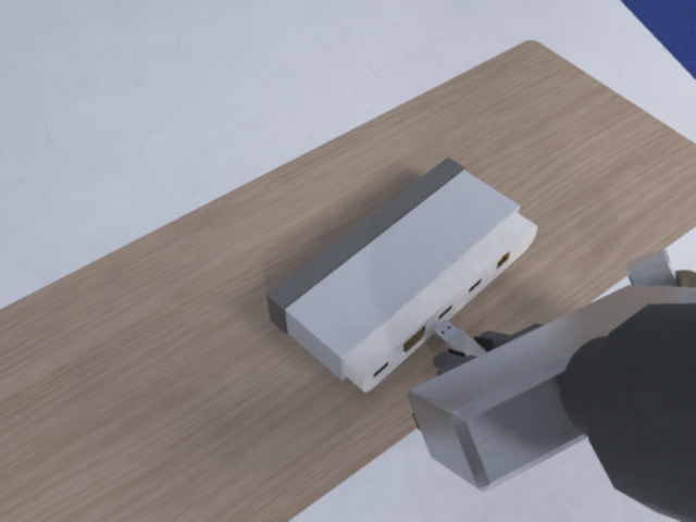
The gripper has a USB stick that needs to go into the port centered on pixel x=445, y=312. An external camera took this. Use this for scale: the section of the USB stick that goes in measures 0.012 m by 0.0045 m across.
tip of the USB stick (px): (439,326)
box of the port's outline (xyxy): [438, 304, 452, 320]
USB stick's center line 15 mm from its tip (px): (456,341)
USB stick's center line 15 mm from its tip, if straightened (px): (457,340)
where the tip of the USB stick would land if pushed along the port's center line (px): (433,322)
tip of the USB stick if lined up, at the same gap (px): (450,316)
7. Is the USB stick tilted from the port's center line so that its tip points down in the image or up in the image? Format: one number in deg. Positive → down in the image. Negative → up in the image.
-3.7
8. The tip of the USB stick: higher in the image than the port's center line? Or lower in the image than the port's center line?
lower
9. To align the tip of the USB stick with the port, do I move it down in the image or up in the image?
up
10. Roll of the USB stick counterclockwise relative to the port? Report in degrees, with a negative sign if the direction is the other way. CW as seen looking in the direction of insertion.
2.2
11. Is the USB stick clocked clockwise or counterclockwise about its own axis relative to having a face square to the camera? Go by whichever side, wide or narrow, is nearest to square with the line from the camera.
clockwise
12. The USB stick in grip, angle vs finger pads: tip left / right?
left
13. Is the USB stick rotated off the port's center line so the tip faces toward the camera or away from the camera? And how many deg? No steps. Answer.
away, 2.5°
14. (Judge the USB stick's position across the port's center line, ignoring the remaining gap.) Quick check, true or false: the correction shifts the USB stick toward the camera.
False
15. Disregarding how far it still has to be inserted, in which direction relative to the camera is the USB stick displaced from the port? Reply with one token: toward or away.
toward
